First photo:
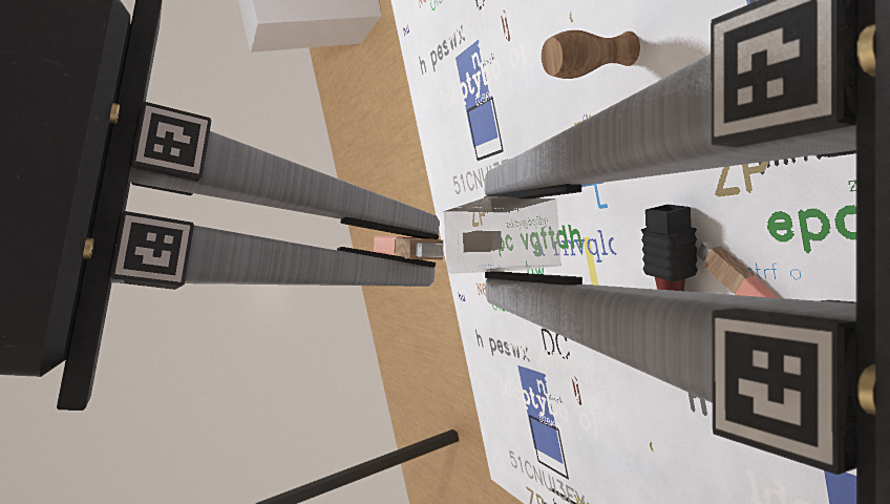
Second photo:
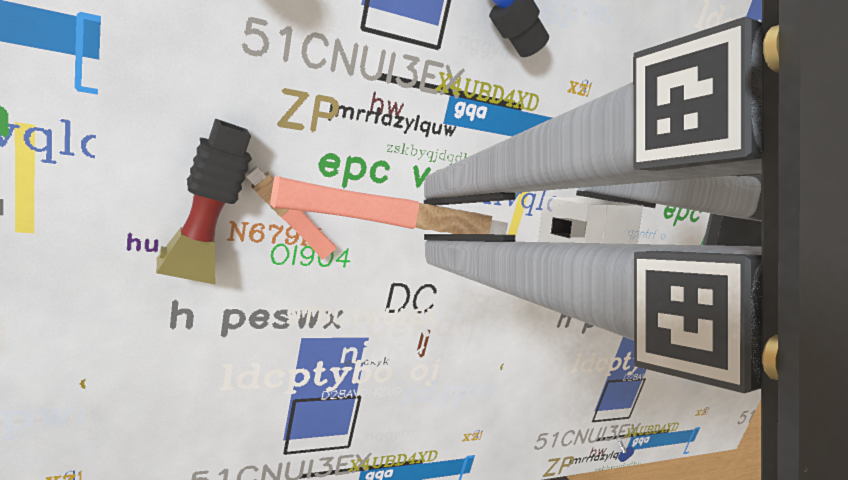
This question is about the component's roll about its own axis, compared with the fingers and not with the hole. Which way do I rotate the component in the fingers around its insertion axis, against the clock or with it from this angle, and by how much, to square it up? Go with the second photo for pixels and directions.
Against the clock, 7°
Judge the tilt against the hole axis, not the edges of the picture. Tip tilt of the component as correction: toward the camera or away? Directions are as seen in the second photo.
As correction, the tip should be tilted 7° away from the camera.
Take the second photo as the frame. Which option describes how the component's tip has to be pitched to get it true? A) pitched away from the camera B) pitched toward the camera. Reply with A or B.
A
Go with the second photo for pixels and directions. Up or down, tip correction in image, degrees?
Up 9°
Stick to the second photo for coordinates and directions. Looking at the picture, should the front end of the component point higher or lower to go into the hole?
higher
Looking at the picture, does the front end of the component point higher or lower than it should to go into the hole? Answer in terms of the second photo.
lower
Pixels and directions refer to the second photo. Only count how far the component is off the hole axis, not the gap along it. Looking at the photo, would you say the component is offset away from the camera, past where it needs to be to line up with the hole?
No
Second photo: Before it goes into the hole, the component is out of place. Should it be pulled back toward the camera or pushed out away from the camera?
Pushed out
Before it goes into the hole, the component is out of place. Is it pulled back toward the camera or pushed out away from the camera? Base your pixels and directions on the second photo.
Pulled back
